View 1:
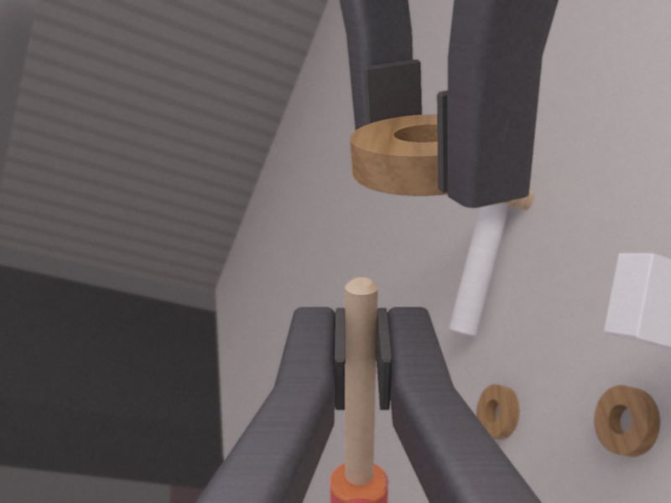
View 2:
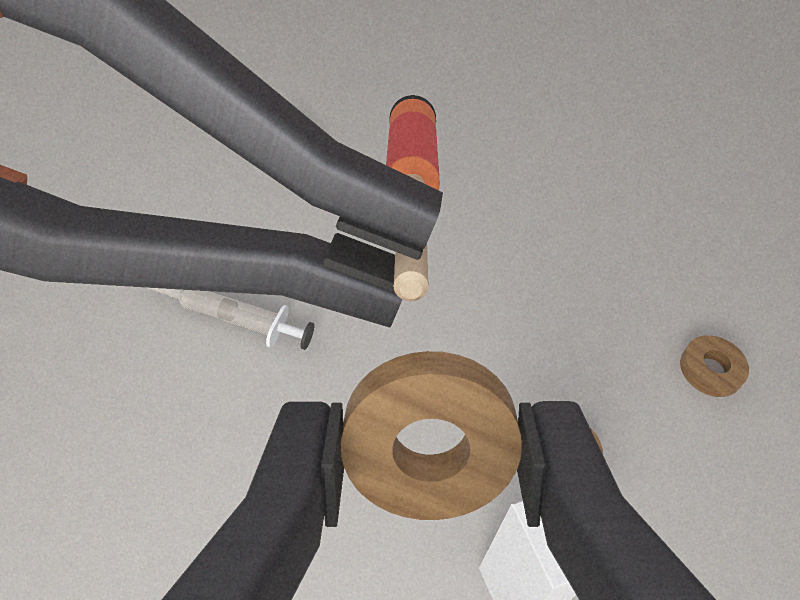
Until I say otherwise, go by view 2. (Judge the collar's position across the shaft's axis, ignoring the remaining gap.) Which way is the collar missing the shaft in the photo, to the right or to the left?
It's missing it to the right.
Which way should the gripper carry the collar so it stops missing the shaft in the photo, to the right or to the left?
It should carry it to the left.
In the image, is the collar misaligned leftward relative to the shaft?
No
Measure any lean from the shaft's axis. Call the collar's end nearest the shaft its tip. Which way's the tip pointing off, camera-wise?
Away from the camera.
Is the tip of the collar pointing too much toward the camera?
No
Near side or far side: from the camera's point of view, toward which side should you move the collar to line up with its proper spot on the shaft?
Near side
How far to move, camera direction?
15.8 mm toward the camera.
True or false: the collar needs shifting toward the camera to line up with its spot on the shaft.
True
